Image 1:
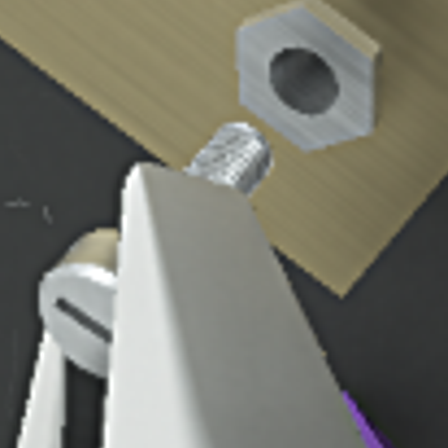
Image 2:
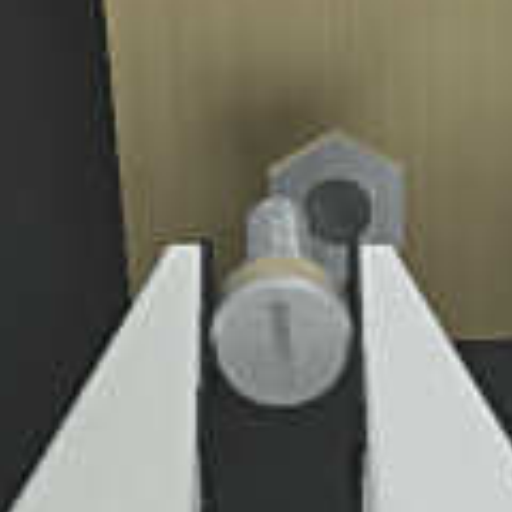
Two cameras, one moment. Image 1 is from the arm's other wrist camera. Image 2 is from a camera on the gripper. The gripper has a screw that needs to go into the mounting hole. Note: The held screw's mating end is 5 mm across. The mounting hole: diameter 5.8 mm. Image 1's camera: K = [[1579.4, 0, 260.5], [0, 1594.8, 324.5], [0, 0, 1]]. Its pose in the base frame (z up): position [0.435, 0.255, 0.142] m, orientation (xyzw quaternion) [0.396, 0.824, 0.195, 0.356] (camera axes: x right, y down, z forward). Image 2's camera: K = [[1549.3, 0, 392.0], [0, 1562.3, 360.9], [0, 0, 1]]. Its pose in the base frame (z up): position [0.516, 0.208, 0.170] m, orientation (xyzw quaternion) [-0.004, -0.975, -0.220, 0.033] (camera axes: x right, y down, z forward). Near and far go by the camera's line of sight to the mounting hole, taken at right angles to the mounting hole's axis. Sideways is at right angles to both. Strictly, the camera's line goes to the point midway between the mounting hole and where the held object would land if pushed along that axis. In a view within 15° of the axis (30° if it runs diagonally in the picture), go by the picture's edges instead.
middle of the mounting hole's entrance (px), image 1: (303, 81)
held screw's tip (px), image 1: (245, 150)
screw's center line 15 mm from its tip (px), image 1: (151, 263)
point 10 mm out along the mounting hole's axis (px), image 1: (245, 153)
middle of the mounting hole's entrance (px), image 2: (337, 211)
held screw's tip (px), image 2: (276, 227)
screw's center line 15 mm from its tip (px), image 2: (279, 302)
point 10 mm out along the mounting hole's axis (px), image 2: (341, 257)
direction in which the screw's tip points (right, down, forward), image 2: [-0.09, -0.43, 0.90]
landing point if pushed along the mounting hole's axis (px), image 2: (276, 208)
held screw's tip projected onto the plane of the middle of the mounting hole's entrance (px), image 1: (270, 119)
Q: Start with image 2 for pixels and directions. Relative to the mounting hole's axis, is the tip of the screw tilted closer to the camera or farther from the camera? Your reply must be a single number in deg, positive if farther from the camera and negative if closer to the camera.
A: 0.1
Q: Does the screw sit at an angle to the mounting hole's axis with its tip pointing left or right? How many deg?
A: 1.1 degrees left
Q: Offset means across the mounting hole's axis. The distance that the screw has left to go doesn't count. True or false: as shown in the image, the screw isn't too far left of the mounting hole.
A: False
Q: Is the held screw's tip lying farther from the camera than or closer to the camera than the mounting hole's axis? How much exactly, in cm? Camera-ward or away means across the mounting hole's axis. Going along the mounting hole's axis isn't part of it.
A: 0.06 cm closer
